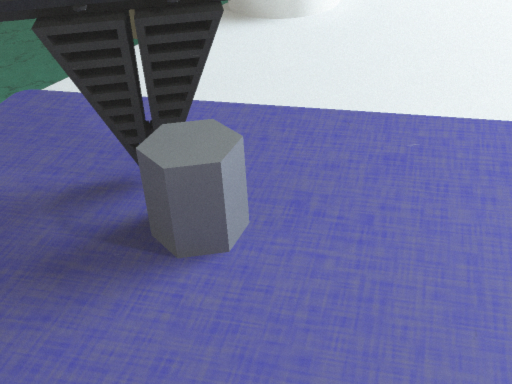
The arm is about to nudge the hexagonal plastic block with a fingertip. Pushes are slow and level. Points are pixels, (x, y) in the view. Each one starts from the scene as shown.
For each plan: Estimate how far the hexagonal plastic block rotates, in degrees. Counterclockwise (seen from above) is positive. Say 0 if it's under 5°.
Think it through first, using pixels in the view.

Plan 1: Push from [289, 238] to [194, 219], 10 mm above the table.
Center of mass: [195, 187]
Looking along the push, its line passes 7 mm left of the center of mass.
Pushing on the left turns it clockwise.
Answer: -61

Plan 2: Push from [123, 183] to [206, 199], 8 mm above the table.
Center of mass: [195, 187]
Looking along the push, its line passes 9 mm left of the center of mass.
Pushing on the left turns it clockwise.
Answer: -64

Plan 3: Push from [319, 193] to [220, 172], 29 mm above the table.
Center of mass: [195, 187]
Looking along the push, its line passes 1 mm right of the center of mass.
That leaves almost no lever to turn it.
Answer: 0
